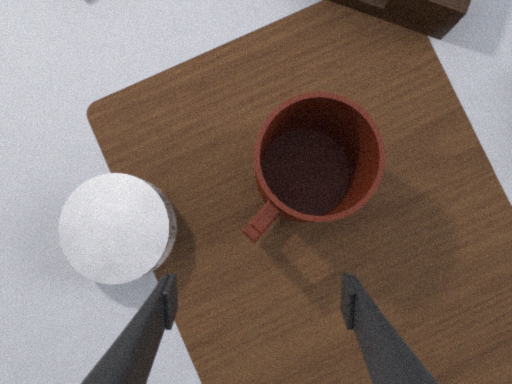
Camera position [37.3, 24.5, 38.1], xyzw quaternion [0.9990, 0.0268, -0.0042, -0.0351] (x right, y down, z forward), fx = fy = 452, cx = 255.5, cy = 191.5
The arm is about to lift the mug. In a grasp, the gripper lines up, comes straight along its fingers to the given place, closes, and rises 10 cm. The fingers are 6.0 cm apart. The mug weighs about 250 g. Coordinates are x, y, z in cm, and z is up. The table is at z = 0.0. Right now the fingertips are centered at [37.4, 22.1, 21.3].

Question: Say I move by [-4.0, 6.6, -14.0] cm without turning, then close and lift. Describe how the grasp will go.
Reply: A finger hits the mug on the way in.
